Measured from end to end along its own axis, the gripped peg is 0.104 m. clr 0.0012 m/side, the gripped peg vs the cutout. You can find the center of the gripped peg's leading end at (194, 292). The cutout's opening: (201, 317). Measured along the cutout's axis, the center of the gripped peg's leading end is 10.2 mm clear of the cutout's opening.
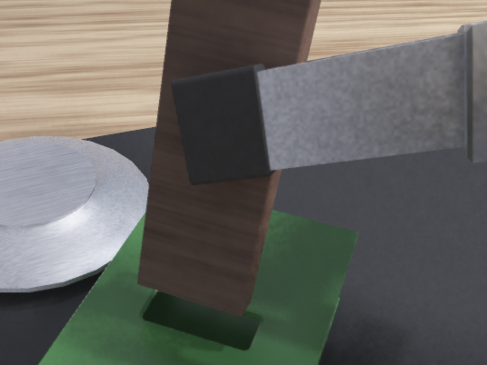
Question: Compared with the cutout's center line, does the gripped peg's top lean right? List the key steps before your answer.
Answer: Tip at (194, 292)
50 mm back along its center line: (224, 124)
If it were straight, that would be at (196, 148)
The difference has a component of 27.5 px right
At about 4.0 px/mm, that's 27.5 / 4.0 = 6.9 mm
Its top leans asin(6.9 / 50) = 8° that way, so its tip points left
So: yes

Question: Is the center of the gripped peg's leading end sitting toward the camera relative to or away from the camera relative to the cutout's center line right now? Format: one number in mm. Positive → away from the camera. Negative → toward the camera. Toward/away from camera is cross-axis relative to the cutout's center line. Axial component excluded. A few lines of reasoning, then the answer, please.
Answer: Tip at (194, 292), cutout at (201, 317)
Gap along the axis ≈ 10.2 mm
Pushed straight in, it lands at (193, 314)
Its miss has a component of 2.7 px away from the camera
Scale that way ≈ 2.38 px/mm
Offset = 2.7 / 2.38 = 1.1 mm
So: 1.1

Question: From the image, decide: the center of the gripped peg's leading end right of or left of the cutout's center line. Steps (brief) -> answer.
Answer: Tip at (194, 292), cutout at (201, 317)
Gap along the axis ≈ 10.2 mm
Pushed straight in, it lands at (193, 314)
Its miss has a component of 7.4 px left
Scale that way ≈ 3.16 px/mm
Offset = 7.4 / 3.16 = 2.3 mm
So: left

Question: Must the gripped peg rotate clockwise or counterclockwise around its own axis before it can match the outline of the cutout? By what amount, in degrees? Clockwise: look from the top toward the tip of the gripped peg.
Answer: counterclockwise, 1 deg

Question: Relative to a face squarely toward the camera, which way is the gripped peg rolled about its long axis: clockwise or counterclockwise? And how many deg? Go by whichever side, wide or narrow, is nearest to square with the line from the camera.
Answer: clockwise, 16 deg

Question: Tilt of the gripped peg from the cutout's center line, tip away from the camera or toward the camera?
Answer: toward

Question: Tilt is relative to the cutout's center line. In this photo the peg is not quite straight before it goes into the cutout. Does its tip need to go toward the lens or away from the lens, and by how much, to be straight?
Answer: Away from the lens, 19°
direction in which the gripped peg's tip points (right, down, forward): [-0.17, 0.85, 0.50]
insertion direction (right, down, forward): [-0.04, 0.64, 0.77]
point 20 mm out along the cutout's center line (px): (202, 272)
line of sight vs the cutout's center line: 41 deg
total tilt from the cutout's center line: 21 deg
